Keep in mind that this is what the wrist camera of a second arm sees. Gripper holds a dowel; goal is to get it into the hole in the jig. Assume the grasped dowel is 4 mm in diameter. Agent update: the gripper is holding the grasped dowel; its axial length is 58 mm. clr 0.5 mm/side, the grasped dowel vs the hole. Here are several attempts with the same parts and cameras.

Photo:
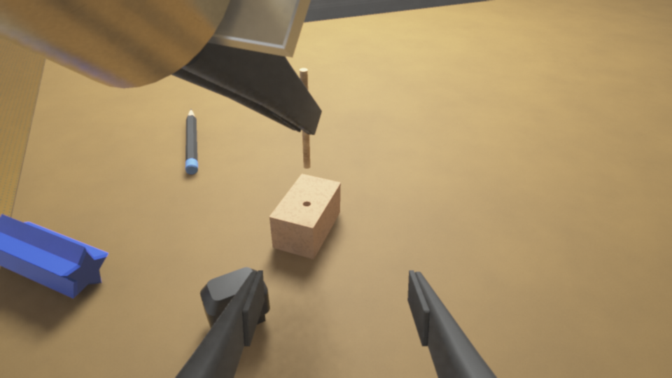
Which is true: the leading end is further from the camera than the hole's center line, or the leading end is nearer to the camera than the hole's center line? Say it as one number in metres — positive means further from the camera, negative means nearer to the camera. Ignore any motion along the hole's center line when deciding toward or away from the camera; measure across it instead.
+0.0015

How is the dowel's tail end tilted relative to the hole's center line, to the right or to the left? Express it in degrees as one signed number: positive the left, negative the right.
0

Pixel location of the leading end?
[306, 166]

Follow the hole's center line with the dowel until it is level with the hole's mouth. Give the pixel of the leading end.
[308, 202]

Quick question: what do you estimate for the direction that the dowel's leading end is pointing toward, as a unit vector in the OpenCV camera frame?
[-0.01, 0.80, 0.60]

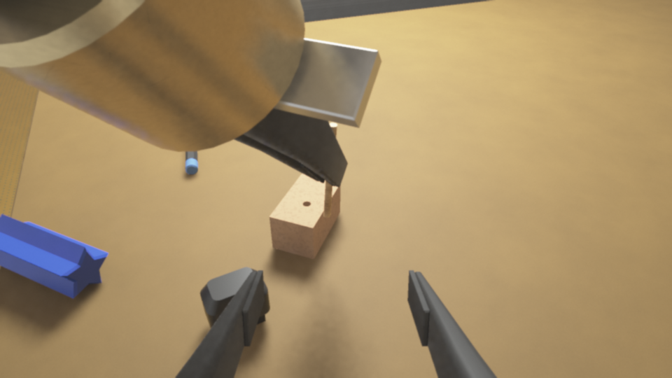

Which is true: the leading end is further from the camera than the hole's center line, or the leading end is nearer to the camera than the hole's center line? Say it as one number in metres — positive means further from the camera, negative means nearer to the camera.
-0.0190

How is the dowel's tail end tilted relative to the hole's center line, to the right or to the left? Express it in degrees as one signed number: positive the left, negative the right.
-3

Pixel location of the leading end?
[326, 215]

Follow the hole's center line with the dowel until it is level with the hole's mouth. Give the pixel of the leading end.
[326, 224]

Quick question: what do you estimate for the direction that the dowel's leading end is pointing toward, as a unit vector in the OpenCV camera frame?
[-0.06, 0.80, 0.60]

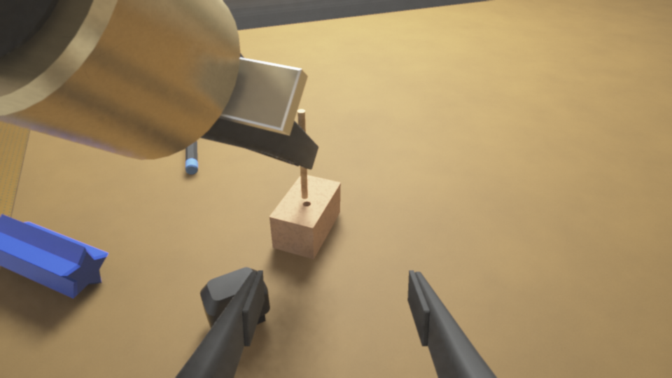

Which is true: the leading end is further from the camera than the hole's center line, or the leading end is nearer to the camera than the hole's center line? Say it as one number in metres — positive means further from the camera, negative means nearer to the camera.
+0.0029

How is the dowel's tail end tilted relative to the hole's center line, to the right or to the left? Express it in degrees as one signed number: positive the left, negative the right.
0

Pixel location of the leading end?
[304, 197]

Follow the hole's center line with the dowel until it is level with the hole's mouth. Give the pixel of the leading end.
[304, 201]

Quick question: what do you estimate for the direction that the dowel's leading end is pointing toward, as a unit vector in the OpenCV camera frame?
[-0.01, 0.80, 0.60]

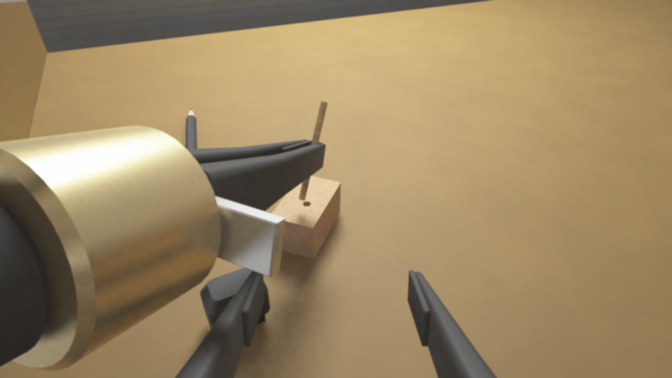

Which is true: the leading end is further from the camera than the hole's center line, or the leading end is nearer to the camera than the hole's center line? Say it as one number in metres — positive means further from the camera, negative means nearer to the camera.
-0.0054

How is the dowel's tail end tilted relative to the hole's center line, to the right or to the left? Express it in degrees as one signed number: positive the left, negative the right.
-15

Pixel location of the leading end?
[301, 199]

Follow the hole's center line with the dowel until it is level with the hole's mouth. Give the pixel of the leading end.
[302, 209]

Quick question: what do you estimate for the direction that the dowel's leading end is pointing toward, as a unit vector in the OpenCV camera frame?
[-0.23, 0.96, 0.16]

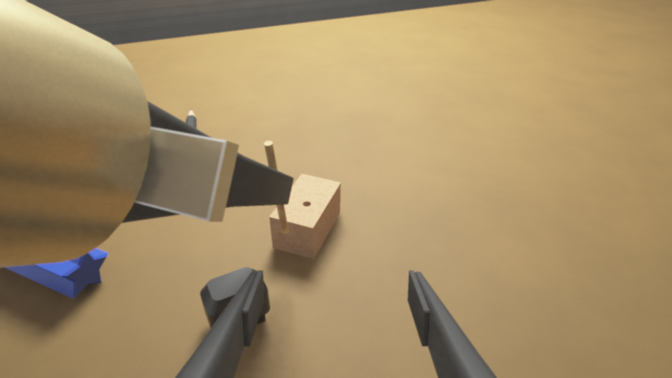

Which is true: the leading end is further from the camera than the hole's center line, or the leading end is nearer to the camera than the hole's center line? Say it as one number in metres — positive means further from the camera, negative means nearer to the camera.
-0.0264

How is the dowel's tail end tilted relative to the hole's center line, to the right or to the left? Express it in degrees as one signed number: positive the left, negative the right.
+5

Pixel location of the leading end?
[285, 231]

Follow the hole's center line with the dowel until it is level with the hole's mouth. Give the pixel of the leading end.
[285, 235]

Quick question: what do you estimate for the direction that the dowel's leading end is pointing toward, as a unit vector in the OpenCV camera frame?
[0.06, 0.78, 0.63]

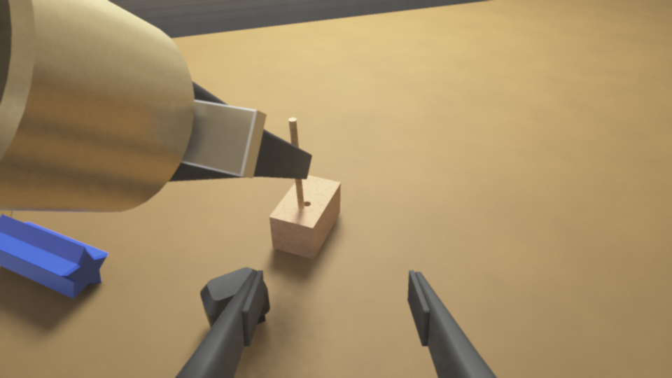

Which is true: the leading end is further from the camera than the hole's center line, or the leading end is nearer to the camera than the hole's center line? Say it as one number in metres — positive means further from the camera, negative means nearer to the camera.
-0.0051

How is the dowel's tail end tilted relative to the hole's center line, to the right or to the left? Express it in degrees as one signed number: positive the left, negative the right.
+2

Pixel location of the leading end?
[301, 207]

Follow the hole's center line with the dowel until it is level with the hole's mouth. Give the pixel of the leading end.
[301, 209]

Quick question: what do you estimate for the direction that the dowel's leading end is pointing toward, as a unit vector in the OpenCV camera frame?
[0.03, 0.81, 0.58]

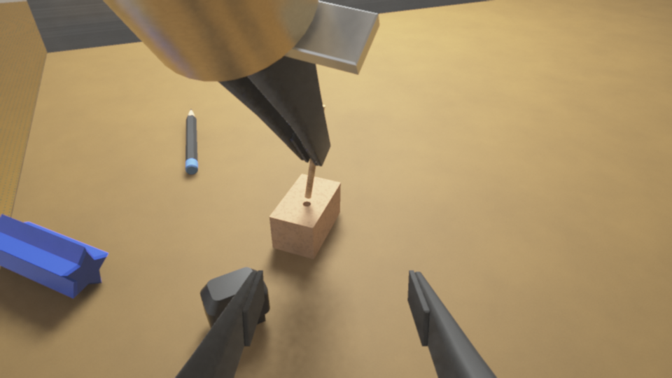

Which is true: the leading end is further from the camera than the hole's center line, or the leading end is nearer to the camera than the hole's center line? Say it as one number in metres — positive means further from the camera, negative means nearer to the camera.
+0.0013

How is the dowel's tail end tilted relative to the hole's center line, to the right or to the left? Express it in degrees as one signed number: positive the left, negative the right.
-9

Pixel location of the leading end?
[307, 197]

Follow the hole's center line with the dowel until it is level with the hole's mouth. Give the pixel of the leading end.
[308, 202]

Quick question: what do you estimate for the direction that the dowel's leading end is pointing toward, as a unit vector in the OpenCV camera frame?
[-0.16, 0.87, 0.47]

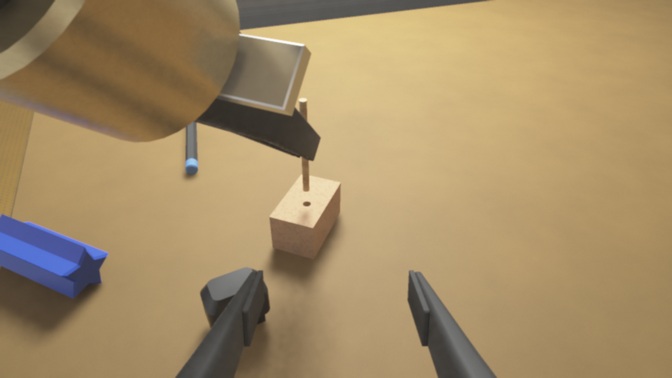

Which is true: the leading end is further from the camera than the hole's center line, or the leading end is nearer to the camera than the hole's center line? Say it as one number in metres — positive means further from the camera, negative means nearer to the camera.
0.0000

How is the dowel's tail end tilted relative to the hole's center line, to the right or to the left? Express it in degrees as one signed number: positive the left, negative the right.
0

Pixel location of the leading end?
[306, 189]

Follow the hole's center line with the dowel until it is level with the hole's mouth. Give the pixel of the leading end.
[306, 203]

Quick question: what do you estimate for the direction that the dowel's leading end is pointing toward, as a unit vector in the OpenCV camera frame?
[-0.01, 0.80, 0.60]
